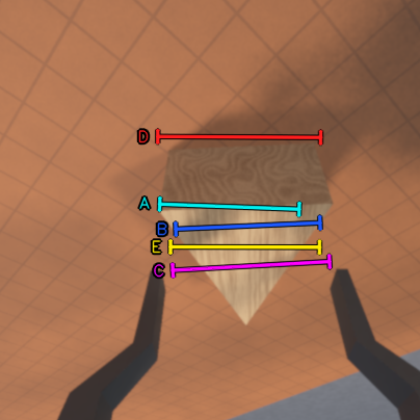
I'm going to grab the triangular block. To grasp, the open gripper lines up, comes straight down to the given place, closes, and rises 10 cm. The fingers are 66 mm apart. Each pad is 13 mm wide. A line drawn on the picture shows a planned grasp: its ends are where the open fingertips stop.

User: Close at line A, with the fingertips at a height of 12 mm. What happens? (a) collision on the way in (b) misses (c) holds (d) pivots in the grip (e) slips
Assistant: c
